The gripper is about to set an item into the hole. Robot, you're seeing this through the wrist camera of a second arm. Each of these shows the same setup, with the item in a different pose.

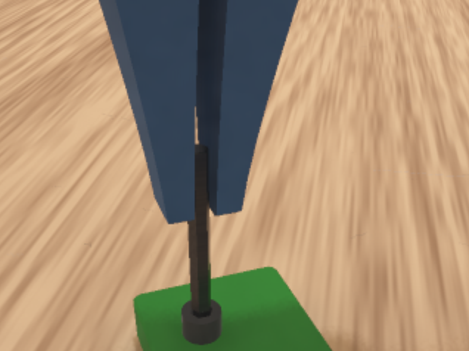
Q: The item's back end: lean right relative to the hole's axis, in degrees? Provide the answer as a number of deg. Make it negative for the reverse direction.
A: 0

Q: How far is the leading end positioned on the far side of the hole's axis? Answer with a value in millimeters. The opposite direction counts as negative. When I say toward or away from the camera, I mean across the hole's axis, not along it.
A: 0.0

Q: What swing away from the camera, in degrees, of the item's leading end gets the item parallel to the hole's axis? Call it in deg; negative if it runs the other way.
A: 0

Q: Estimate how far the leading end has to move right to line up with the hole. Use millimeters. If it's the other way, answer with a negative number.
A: 0.0

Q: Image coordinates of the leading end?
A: [201, 307]

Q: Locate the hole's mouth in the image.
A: [201, 310]

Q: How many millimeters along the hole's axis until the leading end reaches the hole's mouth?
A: 1.3 mm

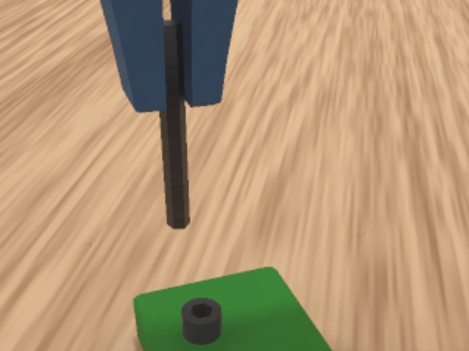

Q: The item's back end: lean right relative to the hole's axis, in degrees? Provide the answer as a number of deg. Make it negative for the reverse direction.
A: 0

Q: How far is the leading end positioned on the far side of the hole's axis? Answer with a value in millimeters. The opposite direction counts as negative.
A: 1.0

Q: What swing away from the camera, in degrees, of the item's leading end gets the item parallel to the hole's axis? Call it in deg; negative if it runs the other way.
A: 0

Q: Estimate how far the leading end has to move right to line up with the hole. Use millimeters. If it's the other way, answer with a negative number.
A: 5.3

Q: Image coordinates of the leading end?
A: [178, 224]

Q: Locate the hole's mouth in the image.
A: [201, 310]

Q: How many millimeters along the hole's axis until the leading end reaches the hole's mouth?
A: 29.7 mm

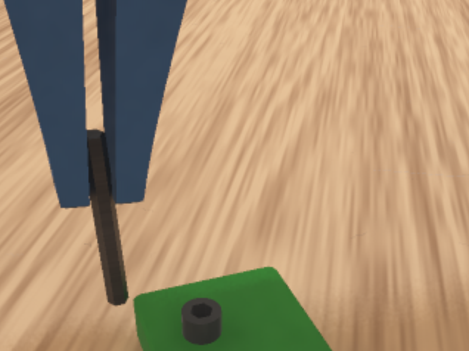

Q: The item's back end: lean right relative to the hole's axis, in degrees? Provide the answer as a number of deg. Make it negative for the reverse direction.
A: -1

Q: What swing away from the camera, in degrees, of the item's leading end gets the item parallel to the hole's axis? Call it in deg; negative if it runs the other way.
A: 3

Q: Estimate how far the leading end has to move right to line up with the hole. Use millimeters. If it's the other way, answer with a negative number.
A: 23.4

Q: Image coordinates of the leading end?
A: [118, 300]

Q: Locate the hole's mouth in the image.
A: [201, 310]

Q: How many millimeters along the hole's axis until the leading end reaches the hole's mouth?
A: 3.0 mm

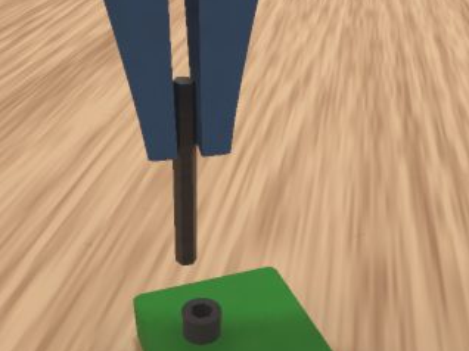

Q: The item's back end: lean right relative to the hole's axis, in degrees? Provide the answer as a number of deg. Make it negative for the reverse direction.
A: 2

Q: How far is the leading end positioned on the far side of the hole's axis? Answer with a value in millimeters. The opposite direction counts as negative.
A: 2.5

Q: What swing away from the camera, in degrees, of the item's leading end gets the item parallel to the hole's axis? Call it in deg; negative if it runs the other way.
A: 0

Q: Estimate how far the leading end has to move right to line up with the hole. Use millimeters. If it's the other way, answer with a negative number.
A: 3.8

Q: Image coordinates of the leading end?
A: [186, 260]

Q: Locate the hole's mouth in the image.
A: [201, 310]

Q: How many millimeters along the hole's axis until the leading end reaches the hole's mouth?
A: 16.7 mm

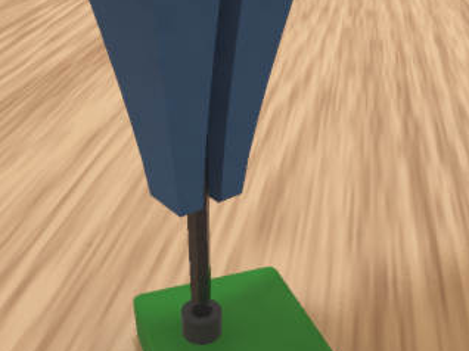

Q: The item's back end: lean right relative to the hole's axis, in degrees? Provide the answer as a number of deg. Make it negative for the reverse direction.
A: 0

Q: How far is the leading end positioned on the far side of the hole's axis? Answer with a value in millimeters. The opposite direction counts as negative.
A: 0.0

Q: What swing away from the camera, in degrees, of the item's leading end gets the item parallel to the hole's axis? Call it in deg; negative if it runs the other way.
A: 0

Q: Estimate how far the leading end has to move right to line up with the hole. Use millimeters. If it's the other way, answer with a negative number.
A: 0.0

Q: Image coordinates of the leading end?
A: [201, 299]

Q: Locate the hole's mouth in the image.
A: [201, 310]

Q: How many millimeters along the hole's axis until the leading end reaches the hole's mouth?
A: 4.4 mm

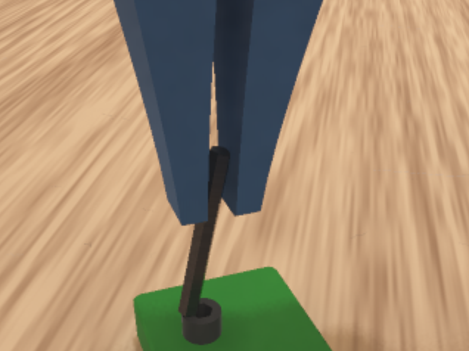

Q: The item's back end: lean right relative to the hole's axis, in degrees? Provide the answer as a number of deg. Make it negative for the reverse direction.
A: 11

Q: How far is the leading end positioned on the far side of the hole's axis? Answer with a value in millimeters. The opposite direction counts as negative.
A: -1.1

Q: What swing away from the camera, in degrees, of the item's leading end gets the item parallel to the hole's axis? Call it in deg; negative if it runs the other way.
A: 4

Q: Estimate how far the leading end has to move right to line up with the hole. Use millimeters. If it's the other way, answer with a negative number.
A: 3.9

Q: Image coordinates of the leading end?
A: [187, 311]

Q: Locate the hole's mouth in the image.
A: [201, 310]

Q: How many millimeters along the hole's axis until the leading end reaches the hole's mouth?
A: 0.7 mm

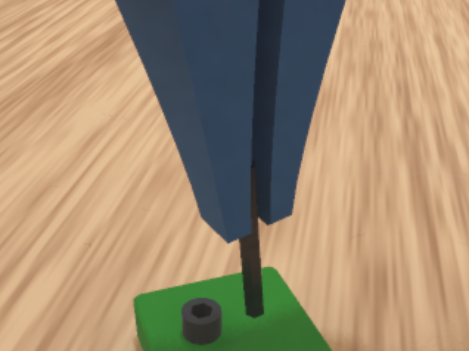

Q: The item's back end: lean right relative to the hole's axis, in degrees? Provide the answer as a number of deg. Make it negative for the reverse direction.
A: -5

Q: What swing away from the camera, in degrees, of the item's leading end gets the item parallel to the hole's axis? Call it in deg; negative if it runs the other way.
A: -4

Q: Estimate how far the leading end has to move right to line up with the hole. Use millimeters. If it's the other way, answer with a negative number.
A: -15.7

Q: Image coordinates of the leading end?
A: [254, 311]

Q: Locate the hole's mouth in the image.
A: [201, 310]

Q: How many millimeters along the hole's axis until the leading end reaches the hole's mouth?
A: 0.4 mm

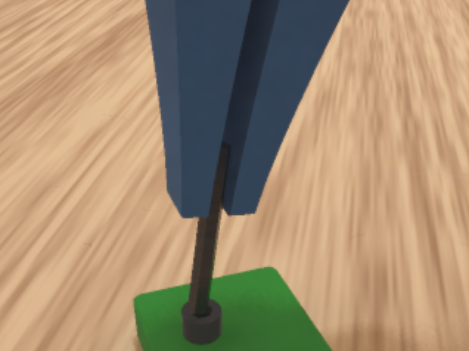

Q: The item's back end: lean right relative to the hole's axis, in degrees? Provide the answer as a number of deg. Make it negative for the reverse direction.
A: 7

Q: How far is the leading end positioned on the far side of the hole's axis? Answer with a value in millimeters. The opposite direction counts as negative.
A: -2.6

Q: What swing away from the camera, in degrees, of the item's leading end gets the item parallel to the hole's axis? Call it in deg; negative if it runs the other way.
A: 2

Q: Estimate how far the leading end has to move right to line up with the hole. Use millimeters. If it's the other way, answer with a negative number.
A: 1.1

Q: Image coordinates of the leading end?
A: [197, 309]

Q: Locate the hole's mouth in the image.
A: [201, 310]

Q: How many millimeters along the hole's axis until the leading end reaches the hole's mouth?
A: 2.8 mm
